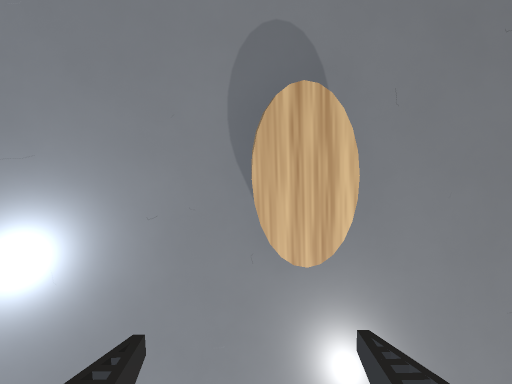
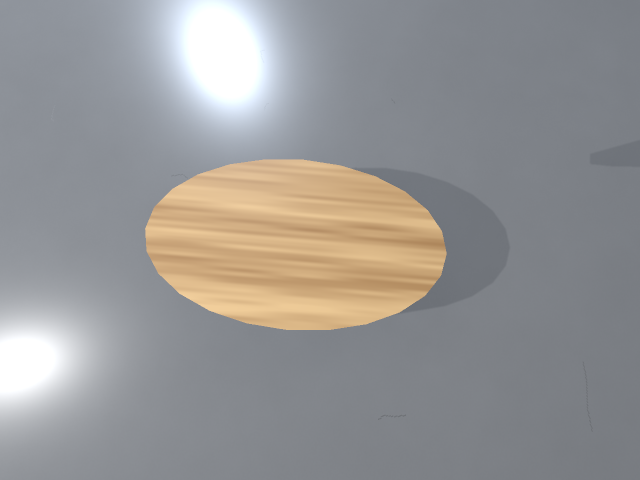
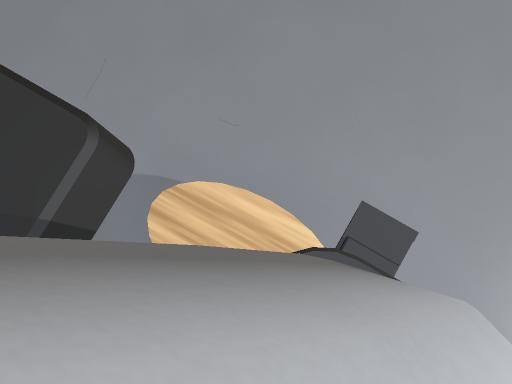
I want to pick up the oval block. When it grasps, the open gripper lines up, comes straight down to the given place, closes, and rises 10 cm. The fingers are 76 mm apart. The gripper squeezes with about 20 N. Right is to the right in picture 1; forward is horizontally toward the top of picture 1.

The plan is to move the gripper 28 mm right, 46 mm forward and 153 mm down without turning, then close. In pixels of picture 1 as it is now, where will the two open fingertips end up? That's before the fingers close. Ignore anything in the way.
[236, 169] and [340, 167]

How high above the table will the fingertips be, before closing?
9 mm

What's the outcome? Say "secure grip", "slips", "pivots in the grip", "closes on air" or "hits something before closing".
hits something before closing

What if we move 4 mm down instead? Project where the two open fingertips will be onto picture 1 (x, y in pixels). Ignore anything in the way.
[148, 338] and [353, 333]
